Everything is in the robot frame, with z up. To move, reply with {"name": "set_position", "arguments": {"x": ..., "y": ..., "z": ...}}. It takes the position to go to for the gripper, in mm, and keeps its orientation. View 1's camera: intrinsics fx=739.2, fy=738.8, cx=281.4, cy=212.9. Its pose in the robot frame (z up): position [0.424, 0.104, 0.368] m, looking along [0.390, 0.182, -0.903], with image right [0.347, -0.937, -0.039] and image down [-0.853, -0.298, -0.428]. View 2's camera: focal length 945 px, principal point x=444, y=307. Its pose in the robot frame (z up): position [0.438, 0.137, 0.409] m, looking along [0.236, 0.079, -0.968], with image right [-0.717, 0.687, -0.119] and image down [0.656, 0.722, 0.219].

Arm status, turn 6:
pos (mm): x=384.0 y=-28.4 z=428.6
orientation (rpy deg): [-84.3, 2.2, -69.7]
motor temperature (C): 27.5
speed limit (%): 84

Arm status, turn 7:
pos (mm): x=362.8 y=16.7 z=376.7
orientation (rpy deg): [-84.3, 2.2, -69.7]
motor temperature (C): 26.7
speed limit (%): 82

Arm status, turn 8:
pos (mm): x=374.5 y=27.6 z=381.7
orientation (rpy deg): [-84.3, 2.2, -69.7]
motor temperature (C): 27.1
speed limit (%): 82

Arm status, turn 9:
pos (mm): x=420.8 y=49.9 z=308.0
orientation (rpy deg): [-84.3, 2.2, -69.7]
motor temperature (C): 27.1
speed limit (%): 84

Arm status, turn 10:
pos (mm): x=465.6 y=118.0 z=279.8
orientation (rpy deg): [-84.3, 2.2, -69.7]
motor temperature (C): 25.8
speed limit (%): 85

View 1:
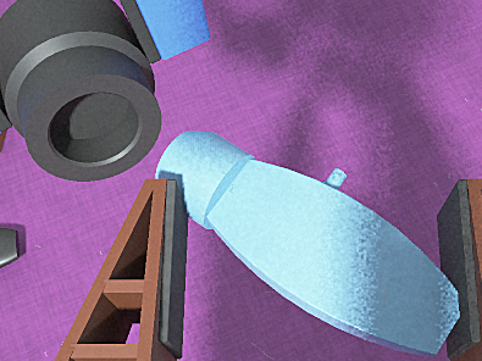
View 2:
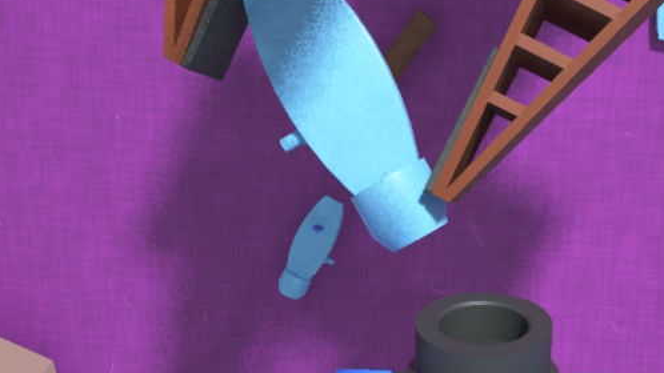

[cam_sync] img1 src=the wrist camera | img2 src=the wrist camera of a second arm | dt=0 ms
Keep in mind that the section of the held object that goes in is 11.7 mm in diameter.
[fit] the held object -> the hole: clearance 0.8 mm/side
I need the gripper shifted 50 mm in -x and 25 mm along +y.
{"name": "set_position", "arguments": {"x": 415.6, "y": 143.0, "z": 279.8}}
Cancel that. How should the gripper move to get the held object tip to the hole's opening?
{"name": "set_position", "arguments": {"x": 468.6, "y": 133.6, "z": 274.1}}
